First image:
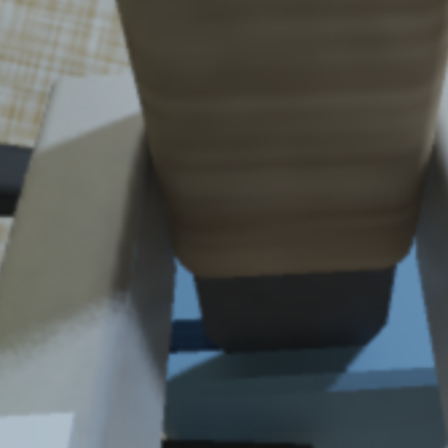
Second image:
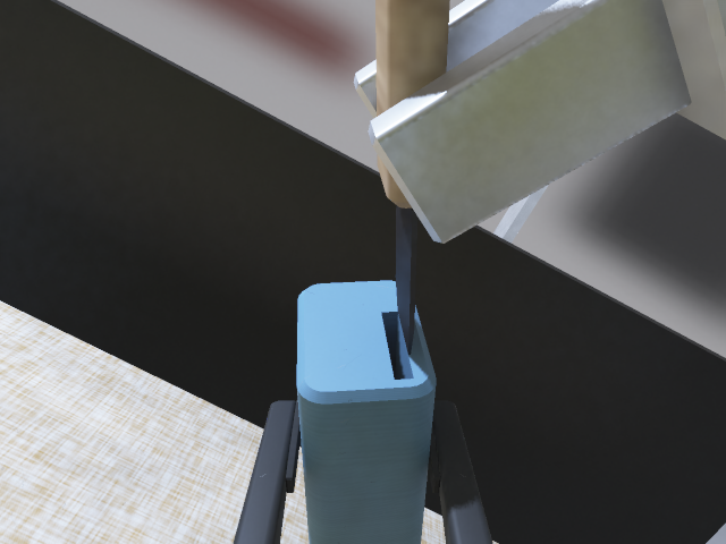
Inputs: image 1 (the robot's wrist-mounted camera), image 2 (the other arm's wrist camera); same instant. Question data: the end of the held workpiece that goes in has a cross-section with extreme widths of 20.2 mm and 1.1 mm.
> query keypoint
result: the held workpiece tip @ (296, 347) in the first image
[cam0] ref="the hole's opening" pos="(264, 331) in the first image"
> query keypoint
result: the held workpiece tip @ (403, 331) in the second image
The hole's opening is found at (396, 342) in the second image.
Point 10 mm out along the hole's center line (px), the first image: (261, 304)

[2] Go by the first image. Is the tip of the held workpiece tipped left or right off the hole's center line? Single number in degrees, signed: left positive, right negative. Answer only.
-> 0
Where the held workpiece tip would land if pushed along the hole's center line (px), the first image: (296, 347)

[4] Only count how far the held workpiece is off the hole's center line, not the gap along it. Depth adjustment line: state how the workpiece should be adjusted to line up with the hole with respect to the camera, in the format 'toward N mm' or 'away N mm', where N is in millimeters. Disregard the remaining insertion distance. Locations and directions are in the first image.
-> away 2 mm
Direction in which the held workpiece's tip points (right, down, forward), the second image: [0.02, 0.85, 0.53]
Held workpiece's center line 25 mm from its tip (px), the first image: (295, 270)
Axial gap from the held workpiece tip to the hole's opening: 0.000 m

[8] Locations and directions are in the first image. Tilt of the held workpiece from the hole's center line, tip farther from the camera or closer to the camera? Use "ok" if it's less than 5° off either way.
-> ok
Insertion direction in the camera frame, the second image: [0.00, 0.85, 0.53]
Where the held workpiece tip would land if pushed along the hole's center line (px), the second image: (403, 331)
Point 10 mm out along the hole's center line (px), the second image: (397, 305)
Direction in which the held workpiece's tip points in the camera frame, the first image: [-0.05, 0.54, 0.84]
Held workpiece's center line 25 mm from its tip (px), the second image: (405, 232)
